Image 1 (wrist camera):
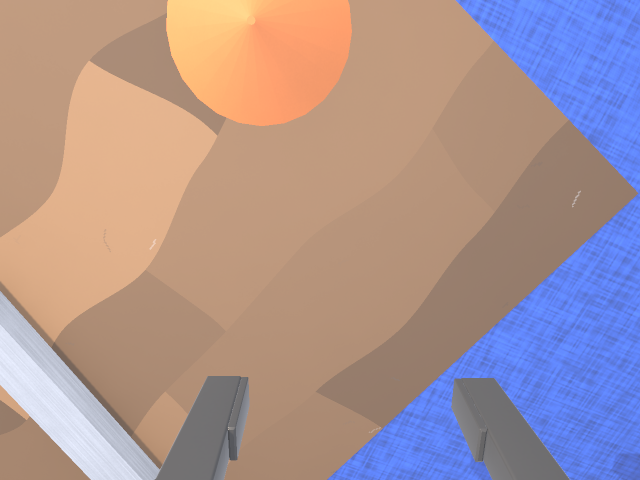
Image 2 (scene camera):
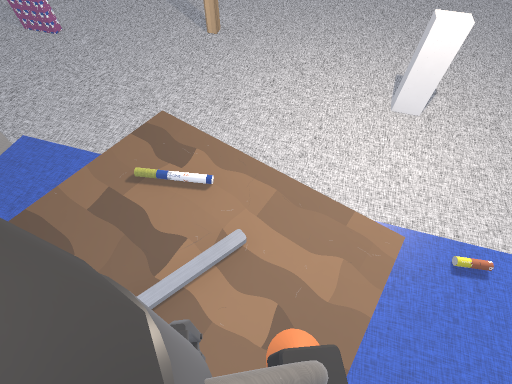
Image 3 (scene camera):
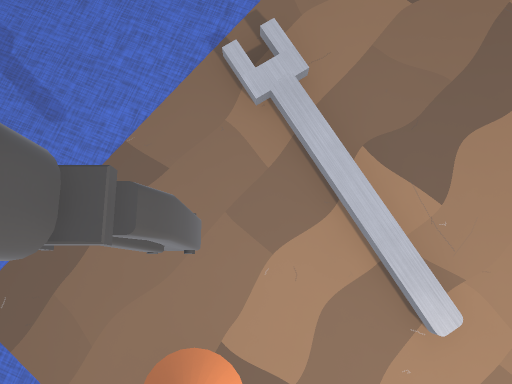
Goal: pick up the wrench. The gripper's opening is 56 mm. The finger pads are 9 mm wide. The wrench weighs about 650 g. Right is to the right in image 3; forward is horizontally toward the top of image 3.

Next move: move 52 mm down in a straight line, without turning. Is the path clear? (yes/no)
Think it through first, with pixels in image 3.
Path of the gripper's tip: (108, 241) to (137, 247)
Height above the table: 87 mm to 35 mm
Nothing is in the way.
Answer: yes
